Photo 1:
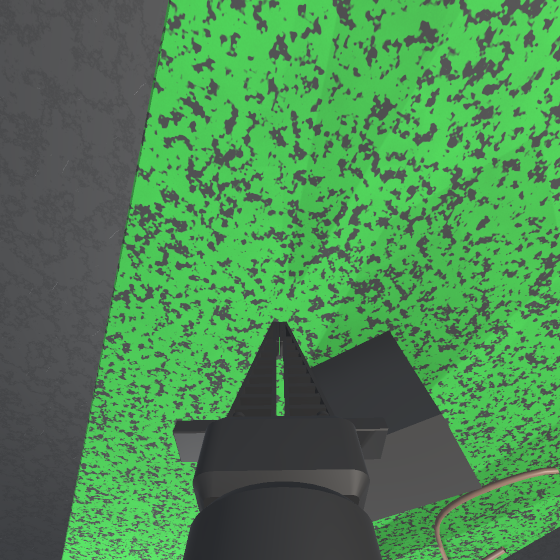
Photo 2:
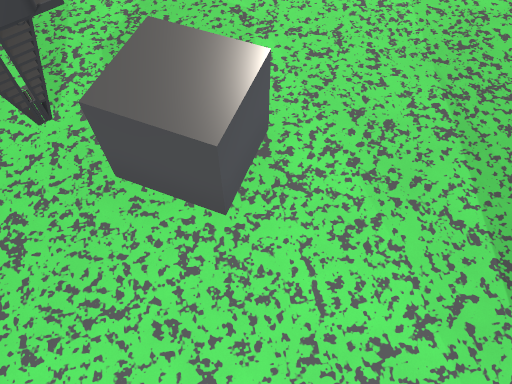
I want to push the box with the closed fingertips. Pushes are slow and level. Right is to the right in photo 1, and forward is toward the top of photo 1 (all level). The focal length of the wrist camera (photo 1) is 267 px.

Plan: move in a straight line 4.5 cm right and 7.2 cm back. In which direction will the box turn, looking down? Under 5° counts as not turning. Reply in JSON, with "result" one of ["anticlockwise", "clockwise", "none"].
{"result": "anticlockwise"}

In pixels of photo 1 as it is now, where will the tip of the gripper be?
[333, 399]

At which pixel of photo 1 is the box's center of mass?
[380, 421]
